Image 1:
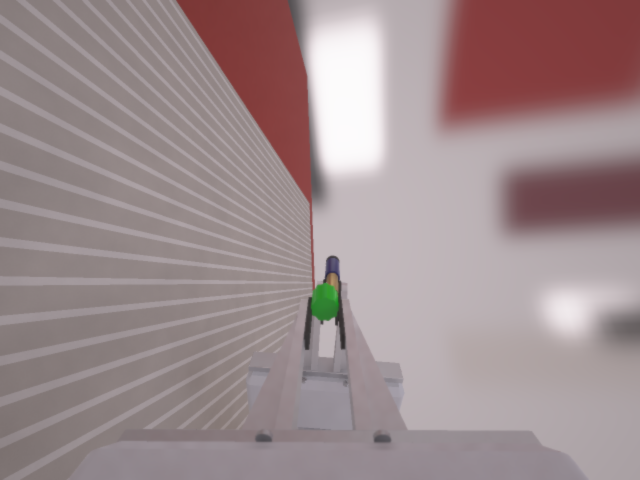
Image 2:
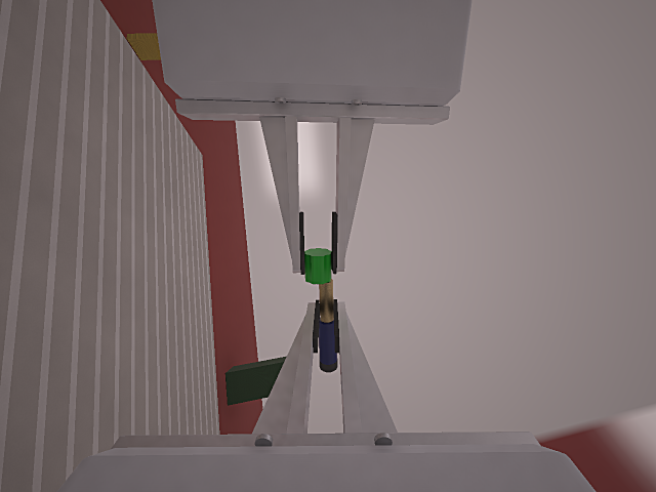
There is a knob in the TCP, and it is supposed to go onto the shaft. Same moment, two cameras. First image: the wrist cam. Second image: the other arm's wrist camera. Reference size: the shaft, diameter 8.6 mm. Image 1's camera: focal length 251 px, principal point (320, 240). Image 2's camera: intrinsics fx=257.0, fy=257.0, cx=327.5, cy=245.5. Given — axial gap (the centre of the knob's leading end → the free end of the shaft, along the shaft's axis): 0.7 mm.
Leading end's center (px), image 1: (324, 293)
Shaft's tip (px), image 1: (331, 294)
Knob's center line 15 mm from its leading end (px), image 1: (324, 307)
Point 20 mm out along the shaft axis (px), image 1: (331, 311)
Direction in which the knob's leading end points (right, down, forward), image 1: [0.02, -0.33, 0.94]
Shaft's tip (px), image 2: (325, 280)
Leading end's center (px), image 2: (318, 279)
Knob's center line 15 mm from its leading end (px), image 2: (318, 255)
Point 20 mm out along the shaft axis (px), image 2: (324, 247)
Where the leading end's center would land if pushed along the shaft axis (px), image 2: (318, 280)
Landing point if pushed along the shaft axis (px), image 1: (324, 293)
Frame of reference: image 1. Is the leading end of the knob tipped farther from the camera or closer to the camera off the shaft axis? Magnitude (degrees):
Closer, 3 degrees
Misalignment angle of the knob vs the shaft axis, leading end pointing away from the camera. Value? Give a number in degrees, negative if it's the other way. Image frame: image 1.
-3
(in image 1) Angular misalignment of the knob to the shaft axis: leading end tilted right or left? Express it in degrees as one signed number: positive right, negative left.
-2
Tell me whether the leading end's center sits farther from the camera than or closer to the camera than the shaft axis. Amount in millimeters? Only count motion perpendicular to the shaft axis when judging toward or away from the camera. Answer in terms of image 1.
Closer, 0.7 mm
